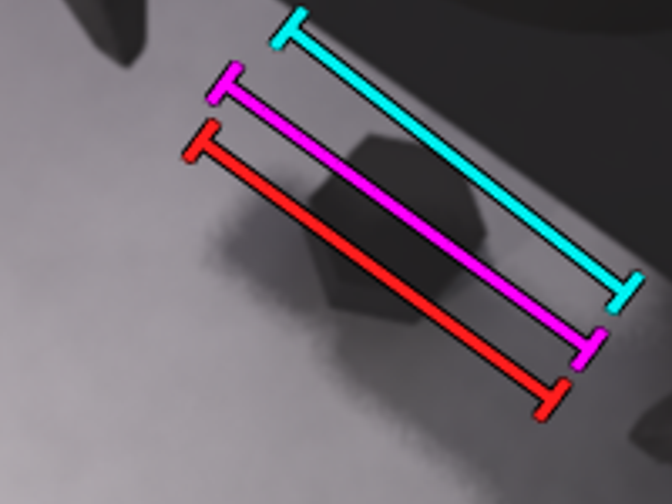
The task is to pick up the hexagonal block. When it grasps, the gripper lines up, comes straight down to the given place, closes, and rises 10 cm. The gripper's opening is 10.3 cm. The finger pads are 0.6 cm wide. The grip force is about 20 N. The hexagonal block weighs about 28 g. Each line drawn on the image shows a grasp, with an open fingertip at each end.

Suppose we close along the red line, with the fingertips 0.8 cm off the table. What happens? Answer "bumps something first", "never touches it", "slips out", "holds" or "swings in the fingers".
holds
